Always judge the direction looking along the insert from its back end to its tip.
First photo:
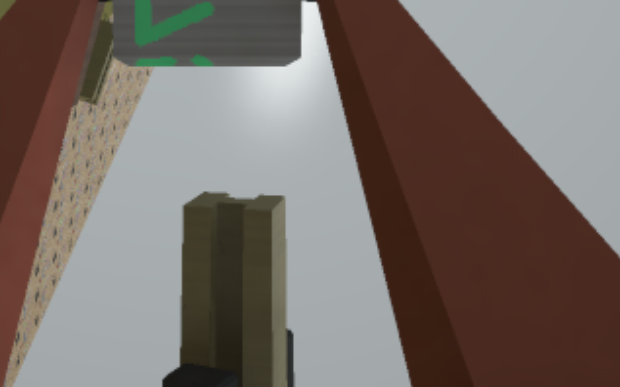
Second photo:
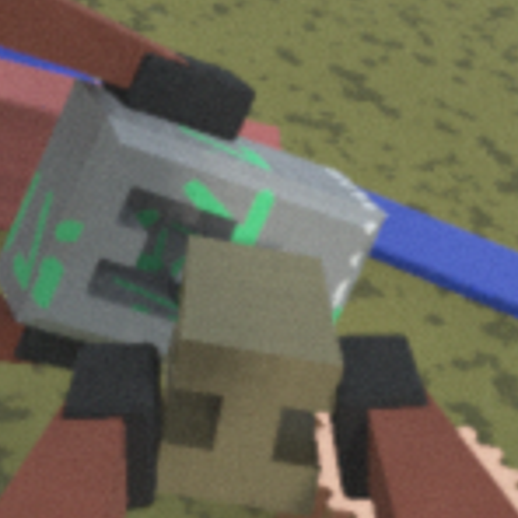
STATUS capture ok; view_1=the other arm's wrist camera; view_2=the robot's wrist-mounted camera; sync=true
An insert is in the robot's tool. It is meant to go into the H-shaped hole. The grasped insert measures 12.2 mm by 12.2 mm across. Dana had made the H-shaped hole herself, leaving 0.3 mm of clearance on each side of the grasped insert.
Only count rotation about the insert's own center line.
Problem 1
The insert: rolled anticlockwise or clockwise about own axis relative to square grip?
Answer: Clockwise

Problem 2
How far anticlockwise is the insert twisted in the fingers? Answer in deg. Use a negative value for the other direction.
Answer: -12.3
